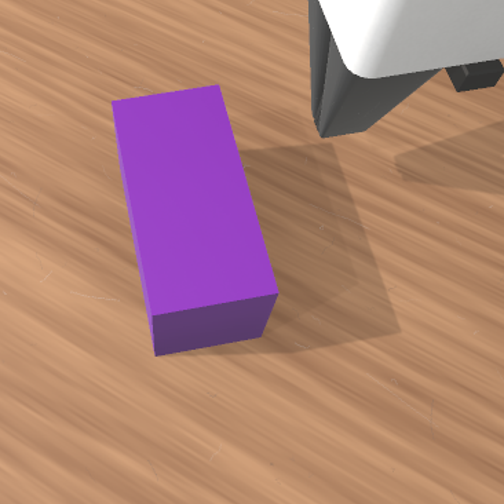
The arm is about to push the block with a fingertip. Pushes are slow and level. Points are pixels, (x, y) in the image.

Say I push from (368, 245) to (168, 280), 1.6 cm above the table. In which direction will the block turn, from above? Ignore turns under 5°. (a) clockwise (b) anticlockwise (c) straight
a

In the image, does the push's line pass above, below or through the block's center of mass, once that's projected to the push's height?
Below it

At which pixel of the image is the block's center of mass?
(186, 220)

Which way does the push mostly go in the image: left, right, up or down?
left
